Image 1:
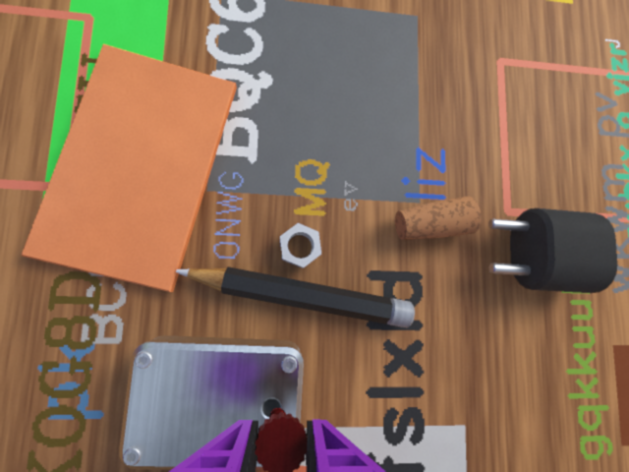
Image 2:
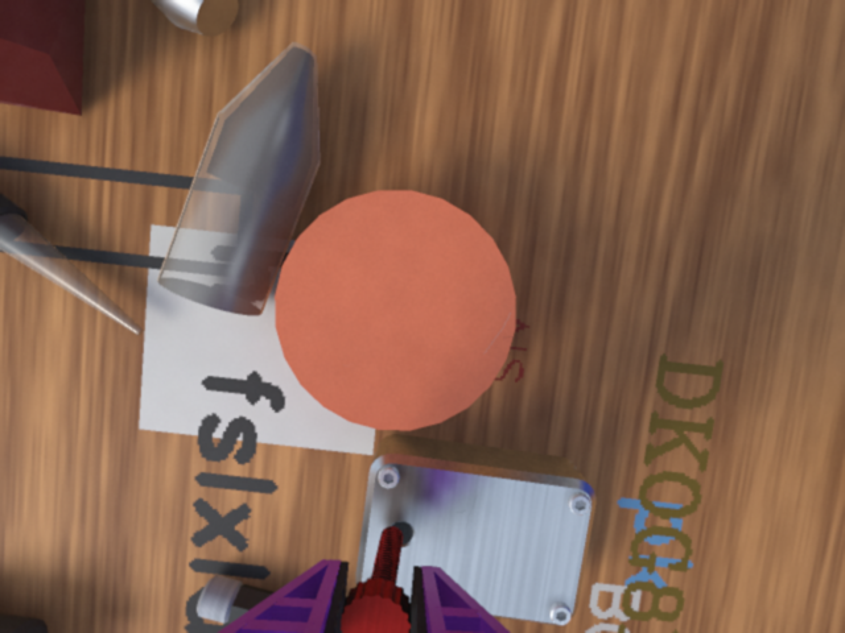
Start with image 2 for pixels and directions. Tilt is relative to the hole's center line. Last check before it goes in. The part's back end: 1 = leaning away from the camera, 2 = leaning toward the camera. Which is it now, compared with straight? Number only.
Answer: 1
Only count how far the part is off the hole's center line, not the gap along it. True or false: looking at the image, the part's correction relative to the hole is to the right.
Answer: True
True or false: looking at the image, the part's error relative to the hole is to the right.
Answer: False
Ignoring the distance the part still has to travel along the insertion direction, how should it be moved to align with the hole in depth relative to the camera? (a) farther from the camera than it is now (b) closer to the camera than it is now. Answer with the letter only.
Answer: a
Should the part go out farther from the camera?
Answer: Yes
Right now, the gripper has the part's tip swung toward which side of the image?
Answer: Right
